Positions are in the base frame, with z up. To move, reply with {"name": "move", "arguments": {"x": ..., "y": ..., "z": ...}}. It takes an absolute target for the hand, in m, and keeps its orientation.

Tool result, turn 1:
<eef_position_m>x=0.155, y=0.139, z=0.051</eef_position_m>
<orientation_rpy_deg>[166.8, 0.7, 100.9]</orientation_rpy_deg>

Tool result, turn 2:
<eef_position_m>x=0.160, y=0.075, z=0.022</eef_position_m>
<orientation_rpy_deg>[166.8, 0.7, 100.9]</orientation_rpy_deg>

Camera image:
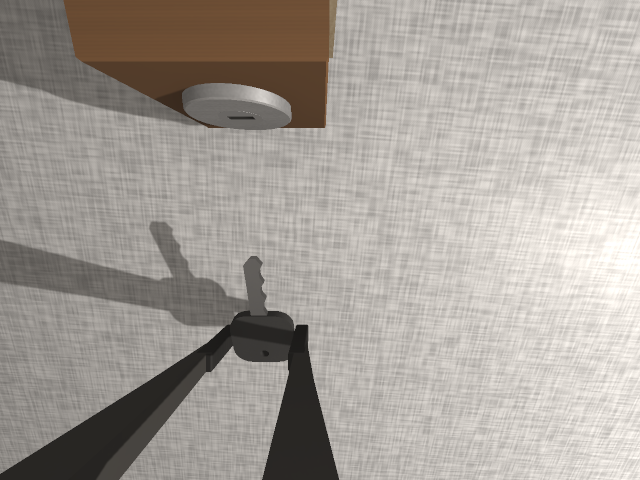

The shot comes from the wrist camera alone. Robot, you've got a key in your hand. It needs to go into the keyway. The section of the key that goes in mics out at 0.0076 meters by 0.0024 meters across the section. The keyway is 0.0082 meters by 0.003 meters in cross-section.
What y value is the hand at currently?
0.075 m
